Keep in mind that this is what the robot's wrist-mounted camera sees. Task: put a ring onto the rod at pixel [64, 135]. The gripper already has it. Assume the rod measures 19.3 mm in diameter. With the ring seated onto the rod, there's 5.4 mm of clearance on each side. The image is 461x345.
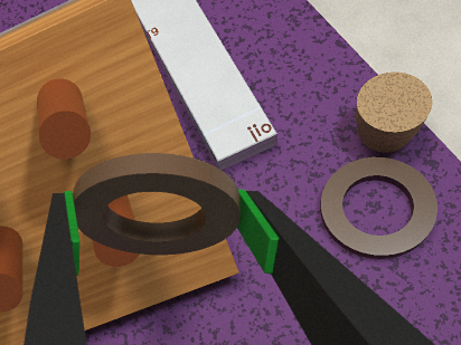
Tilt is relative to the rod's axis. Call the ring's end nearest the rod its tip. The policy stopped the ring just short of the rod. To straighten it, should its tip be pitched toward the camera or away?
Its tip should be pitched away from the camera.

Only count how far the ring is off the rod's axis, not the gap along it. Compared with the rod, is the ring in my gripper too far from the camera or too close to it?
It's too far from the camera.

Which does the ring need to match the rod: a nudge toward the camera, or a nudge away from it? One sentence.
It needs a nudge toward the camera.

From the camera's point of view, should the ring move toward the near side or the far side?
Toward the near side.

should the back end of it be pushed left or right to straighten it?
right

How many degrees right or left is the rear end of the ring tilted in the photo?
15° left.

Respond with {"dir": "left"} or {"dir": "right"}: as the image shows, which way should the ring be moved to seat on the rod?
{"dir": "left"}

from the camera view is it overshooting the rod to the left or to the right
to the right

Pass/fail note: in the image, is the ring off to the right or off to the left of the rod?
Off to the right
